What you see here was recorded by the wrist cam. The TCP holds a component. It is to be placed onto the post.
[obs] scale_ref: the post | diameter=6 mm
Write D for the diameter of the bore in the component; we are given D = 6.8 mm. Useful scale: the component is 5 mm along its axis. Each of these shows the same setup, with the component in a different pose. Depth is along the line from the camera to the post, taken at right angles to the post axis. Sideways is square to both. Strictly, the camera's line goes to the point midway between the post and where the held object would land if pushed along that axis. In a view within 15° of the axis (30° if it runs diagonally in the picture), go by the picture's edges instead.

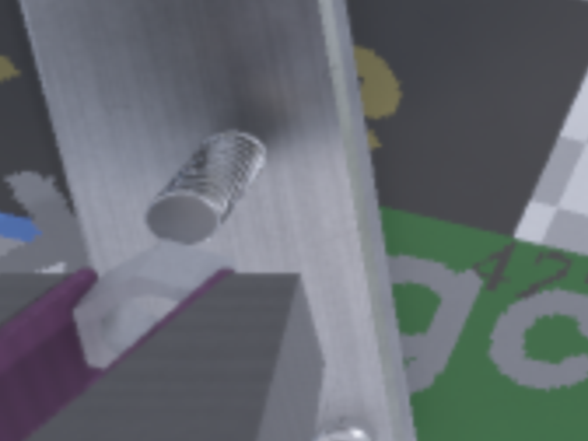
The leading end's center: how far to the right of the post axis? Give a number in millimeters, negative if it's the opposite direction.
3.4
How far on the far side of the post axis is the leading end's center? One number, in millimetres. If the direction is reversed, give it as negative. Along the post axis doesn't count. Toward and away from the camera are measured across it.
1.1
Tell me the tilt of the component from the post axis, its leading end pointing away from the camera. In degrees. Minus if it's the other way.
0
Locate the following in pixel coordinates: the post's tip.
[182, 220]
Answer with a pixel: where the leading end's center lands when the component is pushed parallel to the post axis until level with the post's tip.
[214, 244]

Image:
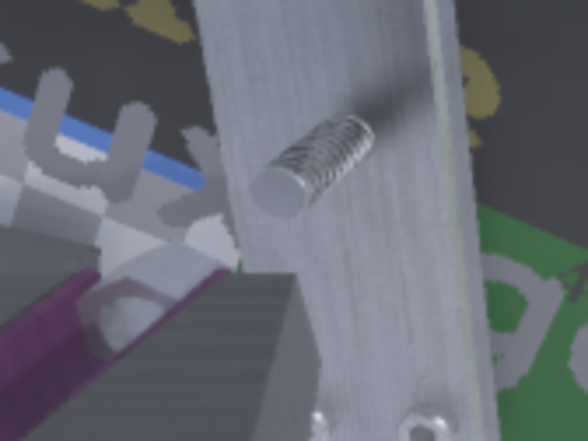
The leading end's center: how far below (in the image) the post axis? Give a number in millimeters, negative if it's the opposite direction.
1.6
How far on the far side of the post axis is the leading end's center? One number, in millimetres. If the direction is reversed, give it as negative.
1.3
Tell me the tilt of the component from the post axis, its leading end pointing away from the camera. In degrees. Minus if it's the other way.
-1
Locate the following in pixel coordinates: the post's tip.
[278, 193]
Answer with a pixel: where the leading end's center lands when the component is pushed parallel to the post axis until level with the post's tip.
[282, 212]

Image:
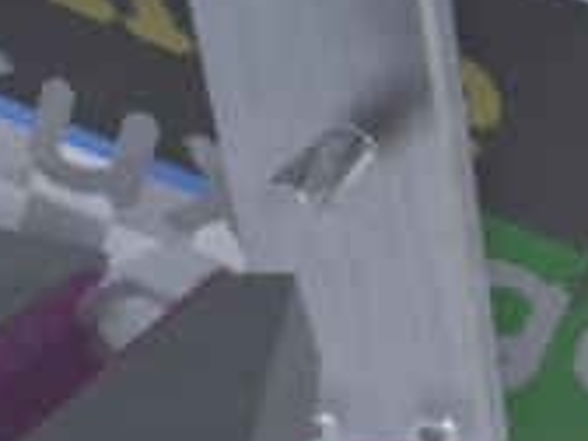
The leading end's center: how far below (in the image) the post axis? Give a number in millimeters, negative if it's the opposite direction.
0.0
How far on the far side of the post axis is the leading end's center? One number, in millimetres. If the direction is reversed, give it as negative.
0.0
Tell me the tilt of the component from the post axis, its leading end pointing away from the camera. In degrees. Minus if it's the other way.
0
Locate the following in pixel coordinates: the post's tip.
[280, 209]
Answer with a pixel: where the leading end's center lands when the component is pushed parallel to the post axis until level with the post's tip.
[280, 209]

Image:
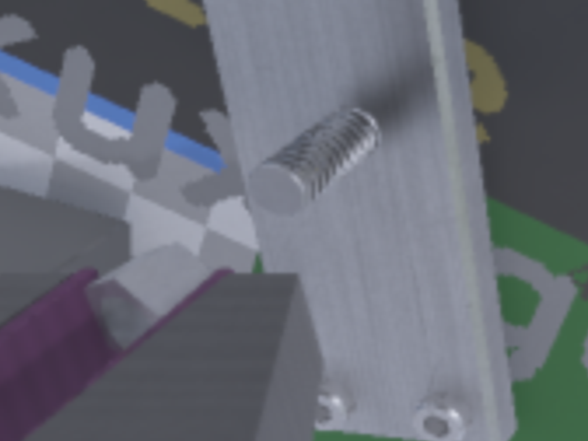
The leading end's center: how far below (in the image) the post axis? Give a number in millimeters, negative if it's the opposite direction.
2.5
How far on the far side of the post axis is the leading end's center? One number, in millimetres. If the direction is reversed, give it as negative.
2.3
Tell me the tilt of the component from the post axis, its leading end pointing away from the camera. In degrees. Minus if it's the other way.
-12
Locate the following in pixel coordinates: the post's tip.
[275, 191]
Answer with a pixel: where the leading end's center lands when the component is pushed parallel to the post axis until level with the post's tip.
[280, 220]

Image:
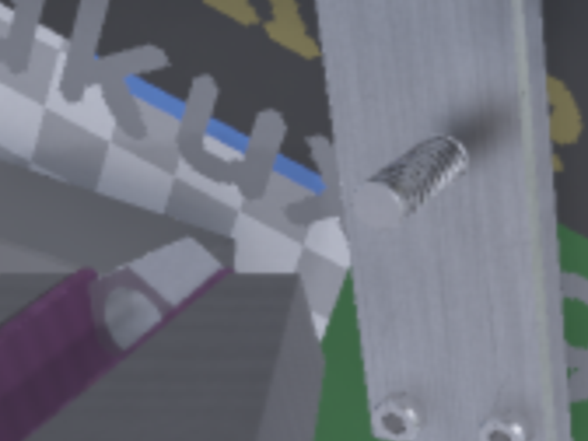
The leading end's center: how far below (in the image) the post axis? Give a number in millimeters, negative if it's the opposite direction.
-3.4
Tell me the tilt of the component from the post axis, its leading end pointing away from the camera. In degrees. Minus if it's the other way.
-4
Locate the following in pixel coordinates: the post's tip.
[376, 207]
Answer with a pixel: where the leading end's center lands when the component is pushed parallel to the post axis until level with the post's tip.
[362, 177]

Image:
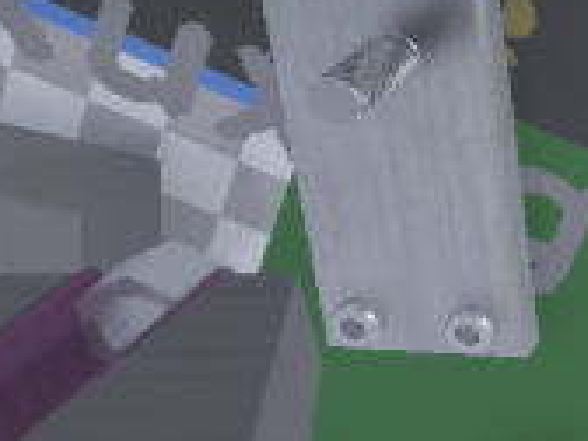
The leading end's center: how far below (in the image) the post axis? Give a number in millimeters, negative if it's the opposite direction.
4.8
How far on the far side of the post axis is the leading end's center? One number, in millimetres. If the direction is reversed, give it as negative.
4.2
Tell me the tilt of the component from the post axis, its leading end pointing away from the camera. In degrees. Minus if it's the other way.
0
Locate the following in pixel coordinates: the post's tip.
[333, 103]
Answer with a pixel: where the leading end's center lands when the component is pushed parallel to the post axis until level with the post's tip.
[343, 155]

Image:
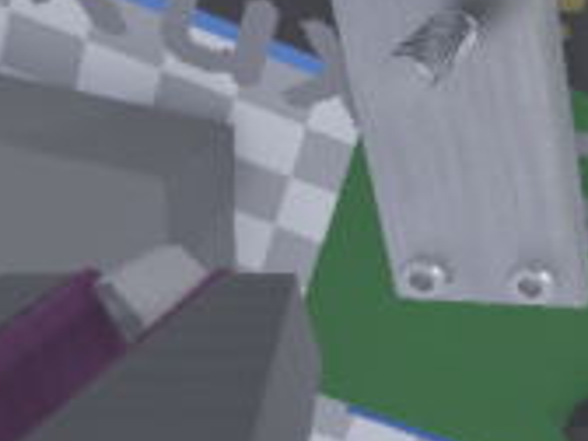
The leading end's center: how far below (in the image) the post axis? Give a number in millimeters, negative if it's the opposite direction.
1.1
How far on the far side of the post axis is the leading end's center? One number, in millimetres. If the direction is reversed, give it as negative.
4.2
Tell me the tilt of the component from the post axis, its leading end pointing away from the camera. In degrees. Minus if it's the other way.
-22
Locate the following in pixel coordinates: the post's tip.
[403, 79]
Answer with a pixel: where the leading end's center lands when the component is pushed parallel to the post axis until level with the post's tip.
[390, 107]

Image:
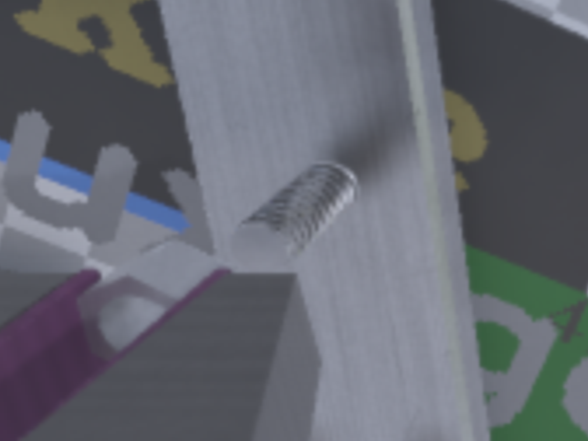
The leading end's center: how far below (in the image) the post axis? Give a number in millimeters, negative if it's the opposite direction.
-1.4
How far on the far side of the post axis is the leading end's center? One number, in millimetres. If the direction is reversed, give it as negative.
-1.2
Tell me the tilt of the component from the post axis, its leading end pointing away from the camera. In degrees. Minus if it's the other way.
0
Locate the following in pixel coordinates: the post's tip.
[258, 249]
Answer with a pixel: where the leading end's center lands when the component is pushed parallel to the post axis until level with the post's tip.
[254, 233]
